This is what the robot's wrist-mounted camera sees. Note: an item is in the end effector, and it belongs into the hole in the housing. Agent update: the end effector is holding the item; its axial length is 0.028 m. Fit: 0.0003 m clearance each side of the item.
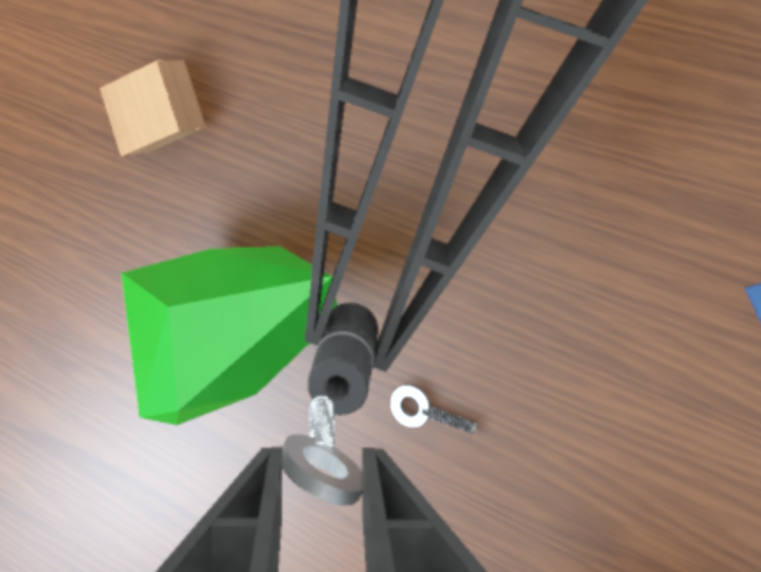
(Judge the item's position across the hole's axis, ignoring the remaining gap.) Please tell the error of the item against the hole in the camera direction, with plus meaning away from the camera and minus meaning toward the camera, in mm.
-8.3 mm
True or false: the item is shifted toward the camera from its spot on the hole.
True
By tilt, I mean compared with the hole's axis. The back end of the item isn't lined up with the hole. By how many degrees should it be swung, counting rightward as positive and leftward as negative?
-6°
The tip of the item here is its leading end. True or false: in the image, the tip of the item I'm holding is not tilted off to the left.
False
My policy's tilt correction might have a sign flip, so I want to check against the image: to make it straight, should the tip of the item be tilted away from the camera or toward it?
The tip should be tilted toward the camera.
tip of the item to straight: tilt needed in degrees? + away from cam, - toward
-10°
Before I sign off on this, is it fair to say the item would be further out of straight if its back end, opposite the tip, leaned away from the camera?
No
